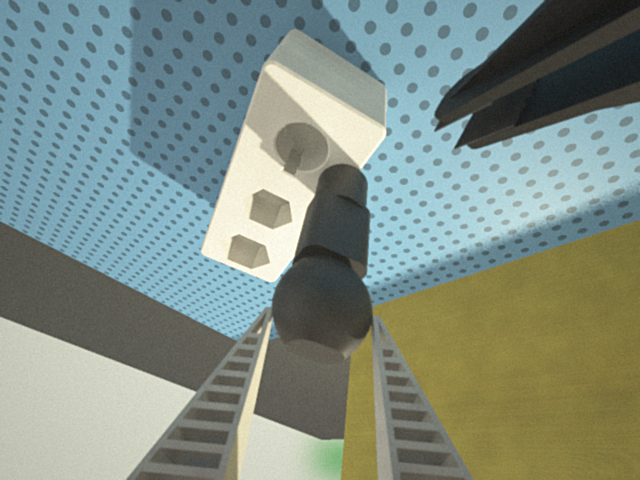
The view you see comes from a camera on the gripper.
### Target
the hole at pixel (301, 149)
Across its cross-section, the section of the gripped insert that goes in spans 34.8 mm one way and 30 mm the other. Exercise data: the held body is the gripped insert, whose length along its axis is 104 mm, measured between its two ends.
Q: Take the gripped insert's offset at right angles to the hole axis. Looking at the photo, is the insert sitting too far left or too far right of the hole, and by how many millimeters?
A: Too far right, 28 mm

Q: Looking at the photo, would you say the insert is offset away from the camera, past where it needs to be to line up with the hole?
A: Yes

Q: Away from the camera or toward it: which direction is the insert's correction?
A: Toward the camera.
